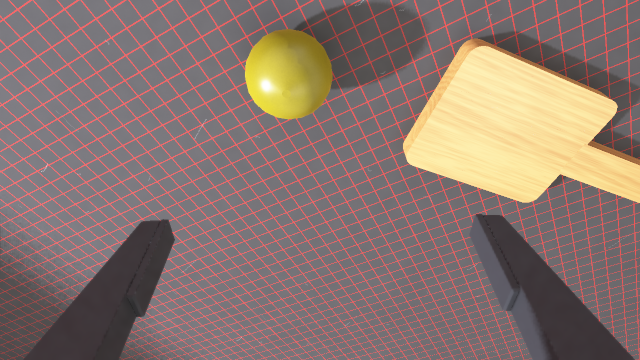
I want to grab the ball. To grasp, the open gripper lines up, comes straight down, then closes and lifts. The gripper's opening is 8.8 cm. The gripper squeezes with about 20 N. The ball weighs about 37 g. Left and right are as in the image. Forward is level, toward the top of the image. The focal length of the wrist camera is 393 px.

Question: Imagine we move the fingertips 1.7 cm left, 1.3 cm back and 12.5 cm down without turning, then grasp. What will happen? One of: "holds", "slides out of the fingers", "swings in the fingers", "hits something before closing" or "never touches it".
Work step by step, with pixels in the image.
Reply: Open fingertips: (211, 92) and (366, 89)
Their height above the table: 2.9 cm
Way in: clear.
The fingers overlap it by 1.9 cm from their tips.
Width at the pads: 4.6 cm
Once gripped, the pads press on it about 15° from head-on.
Weight: about 37 g
Center of mass: (289, 75), 0.7 cm horizontally from the middle of where it's gripped
The pads can hold that.
Answer: holds

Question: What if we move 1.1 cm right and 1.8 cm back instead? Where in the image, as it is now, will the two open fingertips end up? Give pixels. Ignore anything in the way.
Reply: (217, 270) and (491, 265)

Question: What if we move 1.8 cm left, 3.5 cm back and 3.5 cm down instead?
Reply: (173, 231) and (383, 227)

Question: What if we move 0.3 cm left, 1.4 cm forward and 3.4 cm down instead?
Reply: (183, 131) and (440, 126)

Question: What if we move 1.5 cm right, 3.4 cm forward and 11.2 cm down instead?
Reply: (258, 11) and (445, 8)
